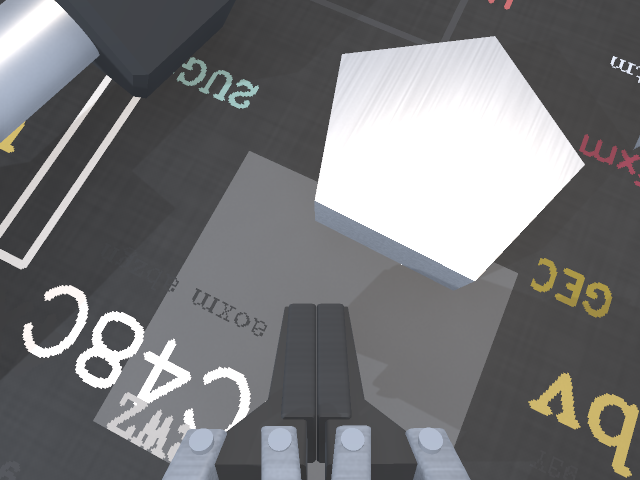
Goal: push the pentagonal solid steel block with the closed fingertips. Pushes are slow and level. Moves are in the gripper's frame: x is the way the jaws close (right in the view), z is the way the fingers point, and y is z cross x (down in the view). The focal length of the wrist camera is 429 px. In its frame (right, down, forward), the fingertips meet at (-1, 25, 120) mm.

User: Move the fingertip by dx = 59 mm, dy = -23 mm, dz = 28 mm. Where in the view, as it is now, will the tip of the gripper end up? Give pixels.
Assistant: (509, 206)

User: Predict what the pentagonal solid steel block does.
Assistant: It slides, and turns counterclockwise by about 40° (seen from above).
